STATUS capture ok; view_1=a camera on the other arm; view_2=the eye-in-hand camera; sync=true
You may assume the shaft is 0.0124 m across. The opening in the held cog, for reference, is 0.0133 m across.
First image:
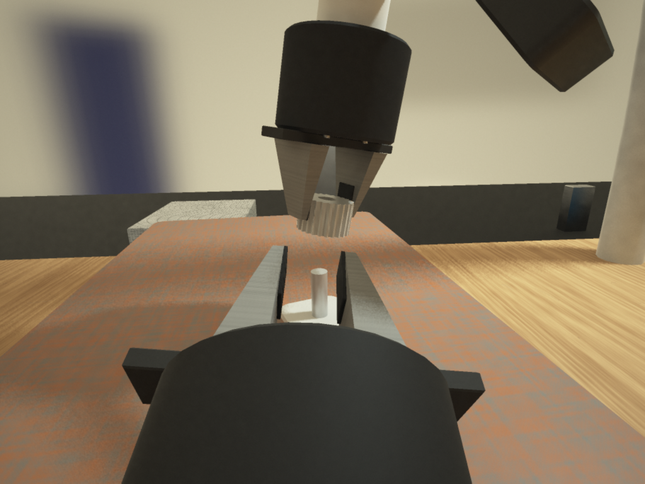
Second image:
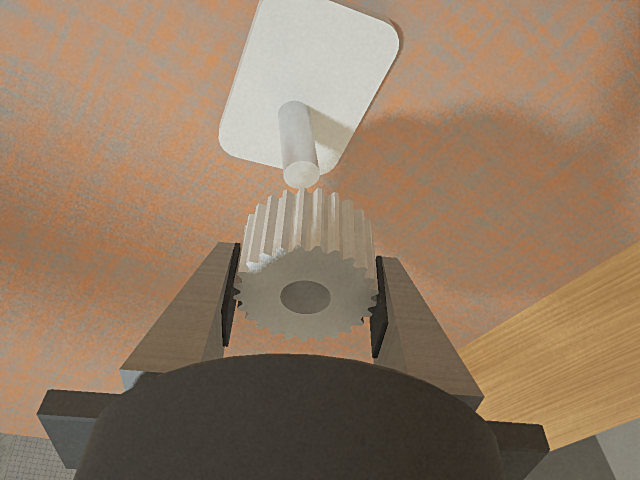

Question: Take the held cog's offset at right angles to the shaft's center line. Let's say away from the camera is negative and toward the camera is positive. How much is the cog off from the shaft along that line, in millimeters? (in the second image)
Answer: +3.6 mm
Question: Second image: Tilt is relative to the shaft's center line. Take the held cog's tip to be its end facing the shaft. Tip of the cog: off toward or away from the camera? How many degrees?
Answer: Away, 6.2°
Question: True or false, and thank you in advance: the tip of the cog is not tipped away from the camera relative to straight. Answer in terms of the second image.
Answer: False
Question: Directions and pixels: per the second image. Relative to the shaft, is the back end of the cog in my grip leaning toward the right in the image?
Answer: No
